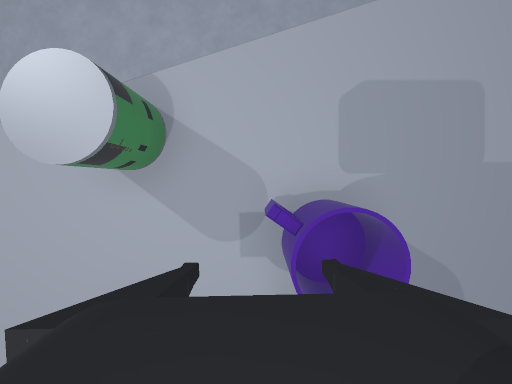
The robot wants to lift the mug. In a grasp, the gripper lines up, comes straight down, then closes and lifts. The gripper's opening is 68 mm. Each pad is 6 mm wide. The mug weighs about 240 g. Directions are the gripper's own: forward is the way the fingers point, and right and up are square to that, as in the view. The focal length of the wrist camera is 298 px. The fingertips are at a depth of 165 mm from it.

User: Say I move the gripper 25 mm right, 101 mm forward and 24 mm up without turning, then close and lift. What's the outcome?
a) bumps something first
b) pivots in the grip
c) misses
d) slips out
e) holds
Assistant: a

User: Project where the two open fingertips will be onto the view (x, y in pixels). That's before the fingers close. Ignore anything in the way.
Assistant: [248, 208] and [325, 207]

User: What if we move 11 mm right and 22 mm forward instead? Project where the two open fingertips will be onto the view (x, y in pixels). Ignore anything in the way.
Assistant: [224, 258] and [332, 256]

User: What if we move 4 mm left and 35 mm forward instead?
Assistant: [204, 254] and [305, 251]
